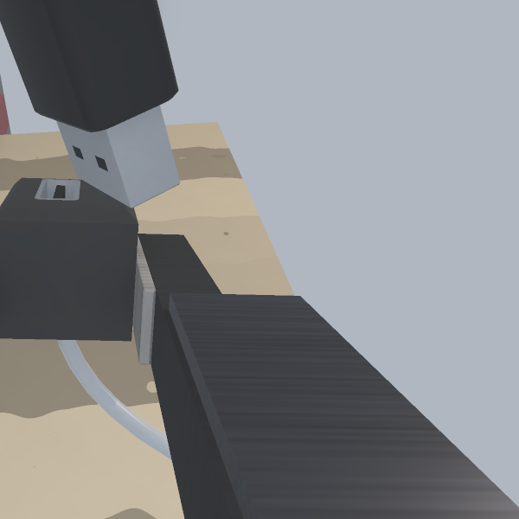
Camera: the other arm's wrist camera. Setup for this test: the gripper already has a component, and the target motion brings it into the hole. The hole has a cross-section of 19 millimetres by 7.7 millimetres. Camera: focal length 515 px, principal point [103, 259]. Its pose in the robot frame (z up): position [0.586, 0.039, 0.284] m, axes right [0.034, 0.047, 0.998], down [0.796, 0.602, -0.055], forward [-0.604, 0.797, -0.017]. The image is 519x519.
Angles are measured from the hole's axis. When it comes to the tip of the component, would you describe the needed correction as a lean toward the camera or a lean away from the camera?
Toward
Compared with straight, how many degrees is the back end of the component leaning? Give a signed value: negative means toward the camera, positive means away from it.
-9°
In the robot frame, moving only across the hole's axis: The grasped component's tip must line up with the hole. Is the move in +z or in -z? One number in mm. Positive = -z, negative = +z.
+13.0
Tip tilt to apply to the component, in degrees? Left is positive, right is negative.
+20°
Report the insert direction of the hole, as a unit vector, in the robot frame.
[0.53, 0.84, -0.09]
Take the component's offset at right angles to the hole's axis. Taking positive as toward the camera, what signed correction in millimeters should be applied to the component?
-51.9 mm
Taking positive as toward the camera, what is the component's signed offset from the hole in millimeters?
+51.9 mm
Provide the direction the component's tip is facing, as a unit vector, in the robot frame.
[0.38, 0.89, 0.25]
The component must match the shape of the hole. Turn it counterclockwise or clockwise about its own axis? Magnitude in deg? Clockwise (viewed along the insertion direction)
Clockwise, 23 degrees
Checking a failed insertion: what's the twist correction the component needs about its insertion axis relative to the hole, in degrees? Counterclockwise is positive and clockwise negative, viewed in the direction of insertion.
-23°
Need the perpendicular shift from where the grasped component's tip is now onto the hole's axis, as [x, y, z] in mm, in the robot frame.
[-44.4, 26.3, -13.0]
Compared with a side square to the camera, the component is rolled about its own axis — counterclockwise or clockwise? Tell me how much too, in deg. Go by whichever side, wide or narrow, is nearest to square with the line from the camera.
Counterclockwise, 21 degrees
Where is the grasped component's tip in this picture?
[123, 180]
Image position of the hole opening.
[59, 188]
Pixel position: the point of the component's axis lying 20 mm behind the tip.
[77, 34]
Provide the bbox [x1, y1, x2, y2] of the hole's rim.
[39, 180, 76, 199]
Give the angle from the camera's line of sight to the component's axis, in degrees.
69 degrees
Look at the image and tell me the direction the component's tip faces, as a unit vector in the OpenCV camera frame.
[0.31, 0.82, 0.48]
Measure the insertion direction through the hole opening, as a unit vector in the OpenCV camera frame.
[-0.03, 0.93, 0.36]
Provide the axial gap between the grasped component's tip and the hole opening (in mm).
13.6 mm
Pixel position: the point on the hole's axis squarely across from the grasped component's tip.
[59, 131]
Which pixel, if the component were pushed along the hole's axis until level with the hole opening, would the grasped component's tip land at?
[119, 270]
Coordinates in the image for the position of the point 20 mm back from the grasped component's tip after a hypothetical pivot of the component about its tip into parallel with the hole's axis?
[131, 25]
